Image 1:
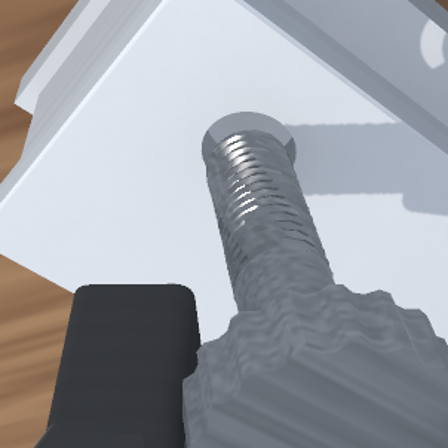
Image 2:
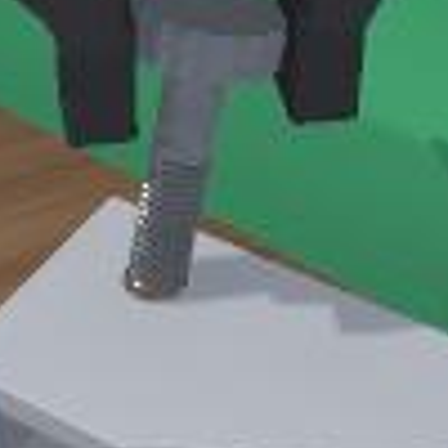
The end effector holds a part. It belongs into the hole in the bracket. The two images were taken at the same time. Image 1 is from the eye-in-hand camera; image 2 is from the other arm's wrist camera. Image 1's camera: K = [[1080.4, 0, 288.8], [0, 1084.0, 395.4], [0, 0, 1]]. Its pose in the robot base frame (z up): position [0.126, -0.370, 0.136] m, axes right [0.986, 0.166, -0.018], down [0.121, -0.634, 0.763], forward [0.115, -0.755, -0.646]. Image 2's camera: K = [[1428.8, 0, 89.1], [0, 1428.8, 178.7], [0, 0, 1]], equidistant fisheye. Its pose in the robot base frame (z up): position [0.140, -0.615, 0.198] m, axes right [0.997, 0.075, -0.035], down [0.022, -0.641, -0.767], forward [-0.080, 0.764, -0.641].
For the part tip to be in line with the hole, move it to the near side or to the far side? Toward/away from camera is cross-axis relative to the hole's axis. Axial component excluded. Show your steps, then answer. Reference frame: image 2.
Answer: Image 2: leading end at [156, 278], hole at [155, 278]
Image 1: leading end at [248, 167], hole at [248, 151]
Let g be the gap along the axis, d the offset away from image 2's camera, and s the offset to the right in image 2
s ≈ 0.1 mm
In image 2 it looks 0.1 mm out along the axis: 0.72 g + 0.69 d = 0.1
In image 1 it looks 1.8 mm out along the axis: 0.6 g - 0.8 d + 0.03 s = 1.8
Solving: g = 1.3 mm, d = -1.2 mm
So: Far side
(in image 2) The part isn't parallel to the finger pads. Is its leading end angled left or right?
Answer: Left
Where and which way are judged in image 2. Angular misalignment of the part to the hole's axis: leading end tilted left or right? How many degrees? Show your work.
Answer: Leading end at [156, 278]
30 mm back along its center line: [188, 116]
If it were straight, that would be at [155, 133]
The difference has a component of 33.3 px right
At about 6.61 px/mm, that's 33.3 / 6.61 = 5.0 mm
Its back end leans asin(5.0 / 30) = 10° that way, so its leading end points left
So: Left, 10°
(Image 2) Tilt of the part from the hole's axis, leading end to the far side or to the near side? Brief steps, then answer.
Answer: If it were straight, the part would be seen about 46° from end-on
It's seen about 57° from end-on
Its back end leans 57 - 46 = 11° to the far side, so its leading end points to the near side
So: Near side
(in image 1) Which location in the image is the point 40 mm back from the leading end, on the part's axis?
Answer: [314, 391]
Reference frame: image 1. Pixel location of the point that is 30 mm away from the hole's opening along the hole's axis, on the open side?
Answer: [235, 345]
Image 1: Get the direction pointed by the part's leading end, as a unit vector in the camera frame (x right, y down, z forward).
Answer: [-0.17, -0.64, 0.75]
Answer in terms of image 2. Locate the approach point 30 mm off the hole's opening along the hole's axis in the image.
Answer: [154, 135]
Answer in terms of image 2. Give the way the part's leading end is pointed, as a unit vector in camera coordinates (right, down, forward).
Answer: [-0.14, 0.86, 0.49]
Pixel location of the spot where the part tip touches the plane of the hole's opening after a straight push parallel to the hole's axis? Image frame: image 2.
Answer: [156, 284]
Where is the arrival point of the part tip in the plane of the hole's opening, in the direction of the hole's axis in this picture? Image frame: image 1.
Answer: [248, 160]
